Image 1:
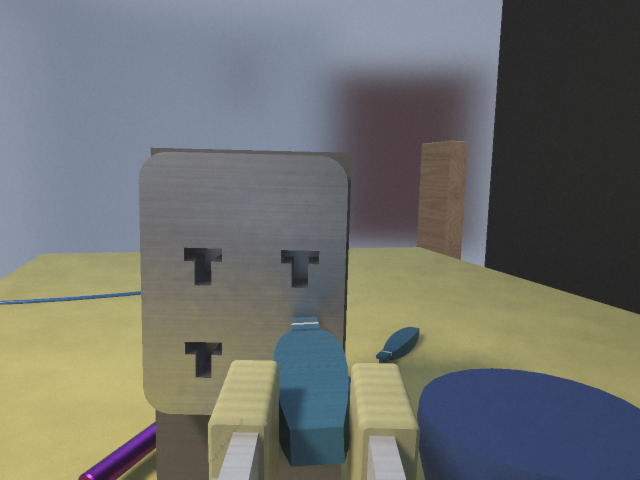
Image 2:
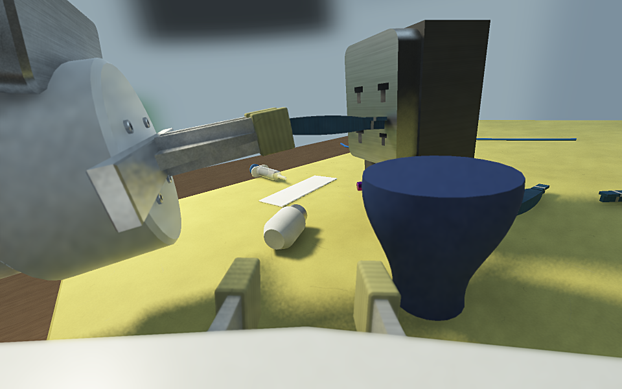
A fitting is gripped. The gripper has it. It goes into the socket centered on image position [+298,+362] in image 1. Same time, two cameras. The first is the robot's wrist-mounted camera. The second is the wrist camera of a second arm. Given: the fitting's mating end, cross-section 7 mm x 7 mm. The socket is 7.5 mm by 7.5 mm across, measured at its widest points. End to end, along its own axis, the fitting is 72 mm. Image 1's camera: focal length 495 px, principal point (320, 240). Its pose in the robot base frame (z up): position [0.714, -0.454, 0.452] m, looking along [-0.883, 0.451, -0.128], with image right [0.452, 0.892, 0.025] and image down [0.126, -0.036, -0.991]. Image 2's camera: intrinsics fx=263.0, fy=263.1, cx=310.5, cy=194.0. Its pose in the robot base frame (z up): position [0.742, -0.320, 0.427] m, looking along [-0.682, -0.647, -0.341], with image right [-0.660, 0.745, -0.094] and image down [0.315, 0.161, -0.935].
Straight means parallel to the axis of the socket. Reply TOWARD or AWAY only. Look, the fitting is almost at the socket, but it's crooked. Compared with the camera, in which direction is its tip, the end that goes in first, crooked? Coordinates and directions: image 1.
AWAY

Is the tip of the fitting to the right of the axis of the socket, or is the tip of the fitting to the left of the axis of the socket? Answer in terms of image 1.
right

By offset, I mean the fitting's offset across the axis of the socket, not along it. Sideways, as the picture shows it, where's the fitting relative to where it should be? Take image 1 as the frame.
Too far right

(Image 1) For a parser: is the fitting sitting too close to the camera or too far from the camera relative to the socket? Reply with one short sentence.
It is too close to the camera.

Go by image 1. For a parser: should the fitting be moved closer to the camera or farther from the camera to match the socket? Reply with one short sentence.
It should be moved farther from the camera.

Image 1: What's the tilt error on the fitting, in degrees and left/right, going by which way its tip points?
3° left

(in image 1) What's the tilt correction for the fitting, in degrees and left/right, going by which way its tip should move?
3° right
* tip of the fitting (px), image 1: (304, 329)
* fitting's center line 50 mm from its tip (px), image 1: (311, 390)
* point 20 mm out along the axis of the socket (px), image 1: (294, 392)
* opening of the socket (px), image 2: (383, 139)
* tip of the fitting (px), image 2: (383, 122)
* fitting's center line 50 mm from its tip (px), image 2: (306, 125)
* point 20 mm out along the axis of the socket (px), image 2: (354, 144)
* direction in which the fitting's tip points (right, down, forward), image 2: [0.91, -0.14, 0.39]
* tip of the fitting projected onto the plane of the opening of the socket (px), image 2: (384, 122)
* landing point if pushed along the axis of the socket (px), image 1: (304, 327)

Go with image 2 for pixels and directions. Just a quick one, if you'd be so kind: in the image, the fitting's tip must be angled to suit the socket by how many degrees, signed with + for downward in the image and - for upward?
-5°

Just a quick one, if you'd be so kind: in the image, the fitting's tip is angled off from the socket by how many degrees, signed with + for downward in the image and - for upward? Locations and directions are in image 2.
+5°
